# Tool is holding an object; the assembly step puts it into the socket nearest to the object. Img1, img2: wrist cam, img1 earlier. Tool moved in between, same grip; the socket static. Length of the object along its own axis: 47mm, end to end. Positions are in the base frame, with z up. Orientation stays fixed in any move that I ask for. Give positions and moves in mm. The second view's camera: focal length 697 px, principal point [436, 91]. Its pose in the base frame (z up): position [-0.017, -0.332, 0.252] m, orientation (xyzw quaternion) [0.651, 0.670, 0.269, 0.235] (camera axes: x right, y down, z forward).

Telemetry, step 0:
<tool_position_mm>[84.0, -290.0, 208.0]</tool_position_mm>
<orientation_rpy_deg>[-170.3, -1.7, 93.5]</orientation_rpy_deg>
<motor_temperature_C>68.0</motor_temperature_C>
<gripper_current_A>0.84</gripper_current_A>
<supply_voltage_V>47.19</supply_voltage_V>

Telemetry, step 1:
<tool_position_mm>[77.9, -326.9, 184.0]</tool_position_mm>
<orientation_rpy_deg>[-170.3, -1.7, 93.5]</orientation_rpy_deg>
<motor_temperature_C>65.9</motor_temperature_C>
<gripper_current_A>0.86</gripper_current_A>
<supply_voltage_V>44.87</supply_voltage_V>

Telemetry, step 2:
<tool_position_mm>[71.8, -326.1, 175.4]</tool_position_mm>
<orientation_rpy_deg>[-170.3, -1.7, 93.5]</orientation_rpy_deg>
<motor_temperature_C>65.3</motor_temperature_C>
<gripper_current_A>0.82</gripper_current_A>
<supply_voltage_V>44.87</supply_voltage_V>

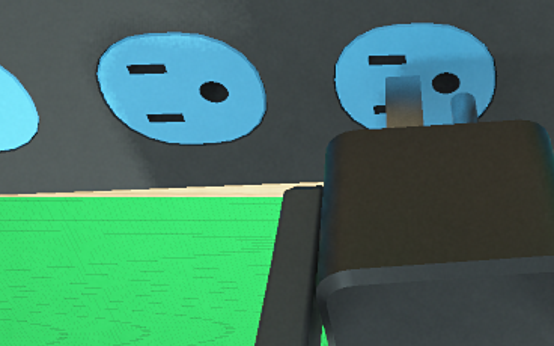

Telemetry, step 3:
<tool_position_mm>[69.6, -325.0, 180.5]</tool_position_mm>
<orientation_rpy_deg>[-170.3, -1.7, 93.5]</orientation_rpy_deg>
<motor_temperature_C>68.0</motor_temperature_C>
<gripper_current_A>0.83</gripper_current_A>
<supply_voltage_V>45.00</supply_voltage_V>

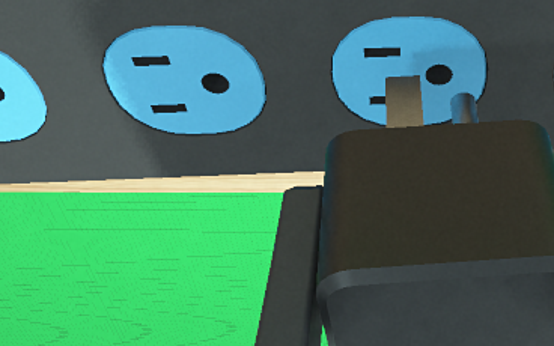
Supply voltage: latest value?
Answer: 45.00 V
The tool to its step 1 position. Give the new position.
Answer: [77.9, -326.9, 184.0]
